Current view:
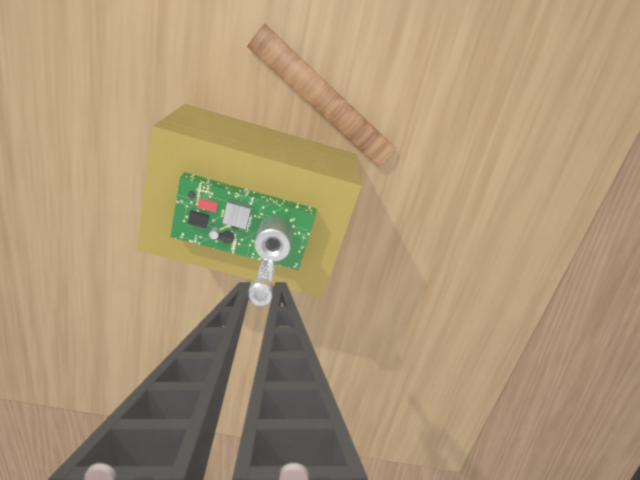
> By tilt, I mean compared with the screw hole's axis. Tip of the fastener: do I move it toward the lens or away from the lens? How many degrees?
Toward the lens, 4.2°

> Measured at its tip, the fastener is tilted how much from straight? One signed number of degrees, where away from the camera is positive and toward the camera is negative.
+4.2°
